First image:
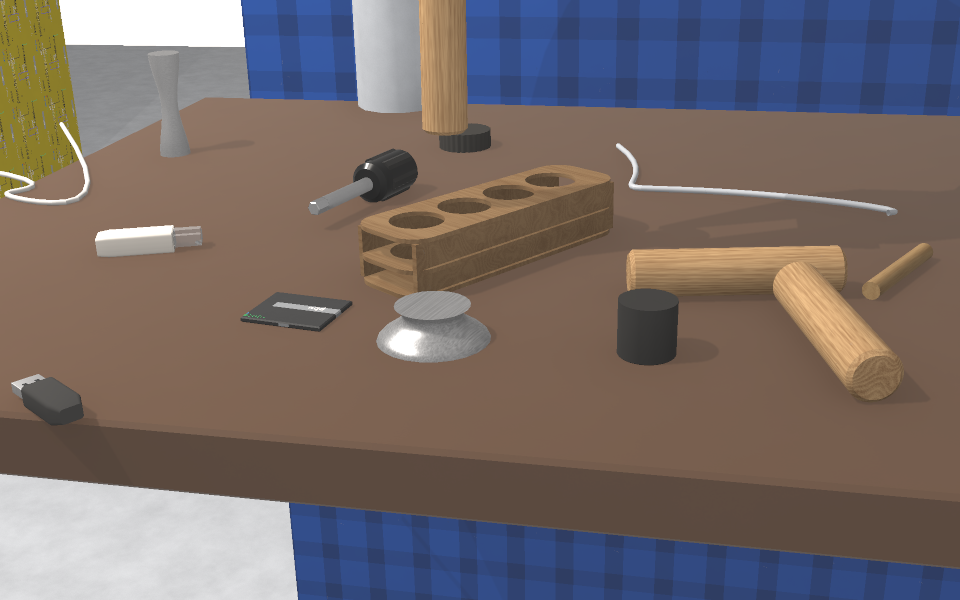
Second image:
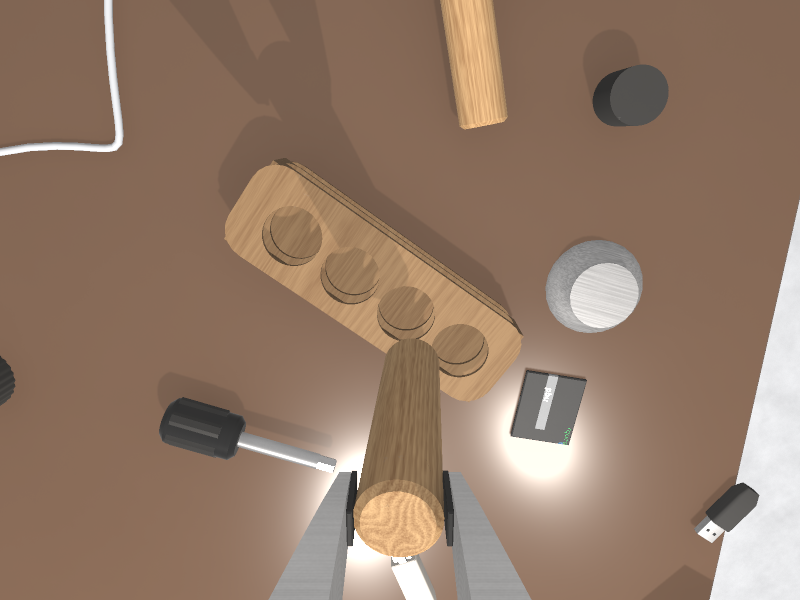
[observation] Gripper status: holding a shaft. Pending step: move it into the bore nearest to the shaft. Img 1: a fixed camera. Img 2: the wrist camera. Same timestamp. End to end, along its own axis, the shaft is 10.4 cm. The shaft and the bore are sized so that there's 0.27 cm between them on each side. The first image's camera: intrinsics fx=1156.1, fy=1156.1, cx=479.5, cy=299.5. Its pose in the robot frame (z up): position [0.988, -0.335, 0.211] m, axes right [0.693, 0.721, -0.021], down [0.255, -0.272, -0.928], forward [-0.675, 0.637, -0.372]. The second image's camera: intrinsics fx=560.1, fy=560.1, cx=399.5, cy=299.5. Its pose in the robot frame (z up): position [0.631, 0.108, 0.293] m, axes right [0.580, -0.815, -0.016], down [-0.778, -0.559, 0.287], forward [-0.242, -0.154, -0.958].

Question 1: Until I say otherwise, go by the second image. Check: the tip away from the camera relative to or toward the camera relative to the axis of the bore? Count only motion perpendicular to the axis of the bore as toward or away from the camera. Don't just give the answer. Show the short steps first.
The second image: tip at x=412, y=362, bore at x=405, y=314
The first image: tip at x=445, y=131, bore at x=464, y=205
Let g be the gap along the axis, d the offset away from the second image's camera, and s the offset to the right in the second image
s ≈ 2.8 mm
In the second image it looks 20.4 mm out along the axis: 0.31 g + 0.95 d - 0.02 s = 20.4
In the first image it looks 37.8 mm out along the axis: 0.96 g + 0.06 d - 0.29 s = 37.8
Solving: g = 39.7 mm, d = 8.6 mm
So: Away

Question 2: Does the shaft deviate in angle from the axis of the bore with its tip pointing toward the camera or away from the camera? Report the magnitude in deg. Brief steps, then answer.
If it were straight, the shaft would be seen about 23° from end-on
It's seen about 23° from end-on
Its rear end leans 23 - 23 = 0°
So: 0°

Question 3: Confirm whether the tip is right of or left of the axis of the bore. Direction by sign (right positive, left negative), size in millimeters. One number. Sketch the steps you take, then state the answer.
Tip at x=412, y=362, bore at x=405, y=314
Gap along the axis ≈ 39.9 mm
Pushed straight in, it lands at x=411, y=330
Its miss has a component of 5.6 px right
Scale that way ≈ 2.03 px/mm
Offset = 5.6 / 2.03 = 2.8 mm
So: 2.8
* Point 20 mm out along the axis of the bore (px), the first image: x=463, y=168
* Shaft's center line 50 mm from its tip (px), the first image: x=443, y=31
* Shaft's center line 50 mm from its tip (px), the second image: x=407, y=419
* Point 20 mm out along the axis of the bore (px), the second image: x=405, y=327
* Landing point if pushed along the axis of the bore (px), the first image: x=447, y=206

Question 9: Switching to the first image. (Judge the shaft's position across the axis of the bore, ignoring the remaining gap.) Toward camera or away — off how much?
0.9 mm toward the camera.

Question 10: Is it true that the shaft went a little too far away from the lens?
No
